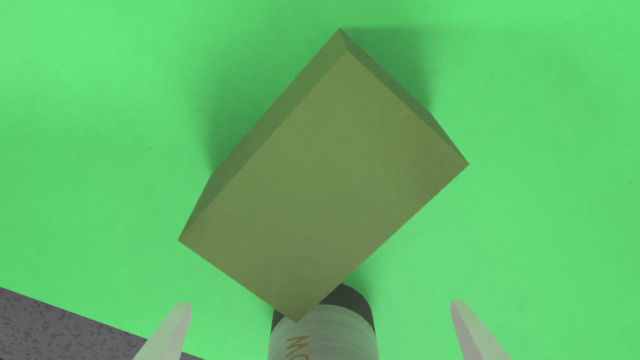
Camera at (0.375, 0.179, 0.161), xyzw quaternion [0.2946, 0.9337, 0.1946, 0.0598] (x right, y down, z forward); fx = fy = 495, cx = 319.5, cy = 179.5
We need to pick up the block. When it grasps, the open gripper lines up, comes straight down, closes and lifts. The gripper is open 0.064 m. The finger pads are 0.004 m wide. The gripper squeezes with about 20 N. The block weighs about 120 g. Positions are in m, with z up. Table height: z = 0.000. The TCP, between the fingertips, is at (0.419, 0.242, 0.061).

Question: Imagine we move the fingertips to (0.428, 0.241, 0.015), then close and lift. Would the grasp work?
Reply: No.

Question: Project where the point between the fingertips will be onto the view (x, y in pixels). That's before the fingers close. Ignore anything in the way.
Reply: (295, 229)

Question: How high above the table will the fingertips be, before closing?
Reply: 0.015 m

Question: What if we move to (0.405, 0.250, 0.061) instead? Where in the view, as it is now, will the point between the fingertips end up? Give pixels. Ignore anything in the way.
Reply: (386, 299)

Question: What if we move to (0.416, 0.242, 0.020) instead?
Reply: (328, 219)

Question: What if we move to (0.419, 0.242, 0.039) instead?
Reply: (320, 258)
